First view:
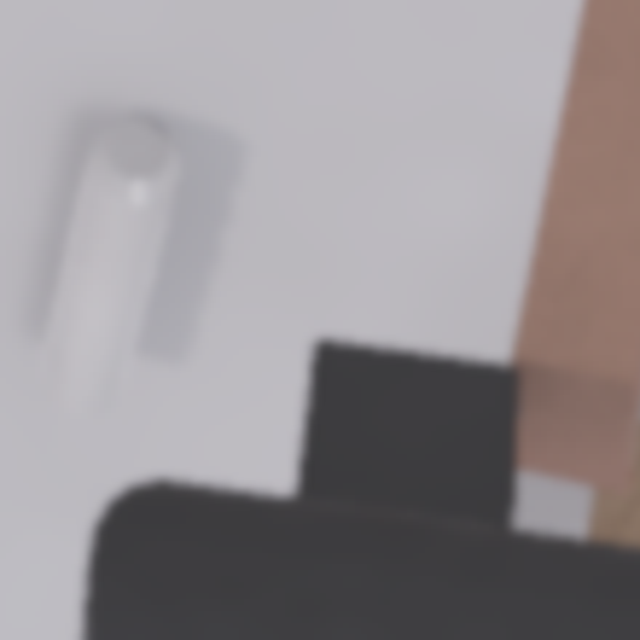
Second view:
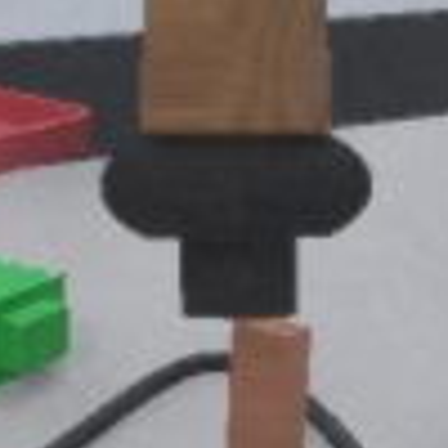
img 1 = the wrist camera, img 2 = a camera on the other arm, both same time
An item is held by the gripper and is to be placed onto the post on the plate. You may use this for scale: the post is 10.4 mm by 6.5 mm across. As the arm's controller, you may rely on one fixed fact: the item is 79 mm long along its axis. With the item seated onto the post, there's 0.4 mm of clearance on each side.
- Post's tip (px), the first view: (570, 427)
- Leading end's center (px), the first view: (403, 451)
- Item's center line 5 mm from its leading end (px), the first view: (396, 535)
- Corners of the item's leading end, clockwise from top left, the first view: (313, 331), (522, 360), (490, 567), (288, 538)
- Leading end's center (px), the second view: (239, 316)
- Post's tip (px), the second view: (272, 324)
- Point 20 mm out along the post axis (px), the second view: (279, 199)
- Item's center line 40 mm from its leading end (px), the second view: (235, 47)
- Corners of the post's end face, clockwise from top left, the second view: (232, 321), (258, 311), (311, 327), (286, 337)
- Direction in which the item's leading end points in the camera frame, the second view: [0.01, 1.00, 0.08]
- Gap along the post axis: 0.003 m
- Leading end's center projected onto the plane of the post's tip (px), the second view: (238, 336)
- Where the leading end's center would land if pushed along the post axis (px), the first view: (416, 391)
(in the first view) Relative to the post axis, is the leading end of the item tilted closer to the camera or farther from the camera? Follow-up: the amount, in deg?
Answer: Farther, 13°
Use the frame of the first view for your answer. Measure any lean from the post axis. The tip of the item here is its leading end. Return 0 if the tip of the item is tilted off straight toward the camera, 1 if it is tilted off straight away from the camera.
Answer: 1
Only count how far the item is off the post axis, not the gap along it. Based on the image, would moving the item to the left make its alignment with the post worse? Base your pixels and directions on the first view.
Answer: Yes
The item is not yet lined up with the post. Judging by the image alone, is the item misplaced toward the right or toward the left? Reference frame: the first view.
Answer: Toward the left
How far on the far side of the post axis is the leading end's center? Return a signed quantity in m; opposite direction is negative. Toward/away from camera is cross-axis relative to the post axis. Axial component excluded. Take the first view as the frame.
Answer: 0.001
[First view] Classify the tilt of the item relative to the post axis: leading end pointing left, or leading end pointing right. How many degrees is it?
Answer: Left, 8°
